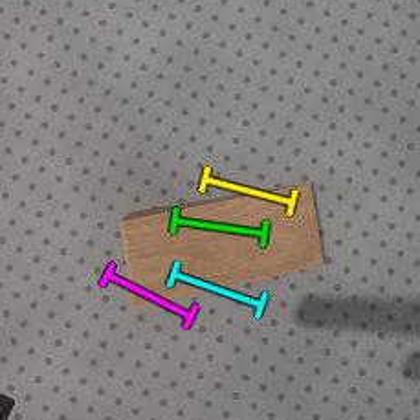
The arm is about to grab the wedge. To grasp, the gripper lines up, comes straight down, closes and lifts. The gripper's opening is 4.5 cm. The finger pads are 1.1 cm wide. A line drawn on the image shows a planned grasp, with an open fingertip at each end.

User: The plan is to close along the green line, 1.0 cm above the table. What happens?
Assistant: A finger hits the wedge on the way in.
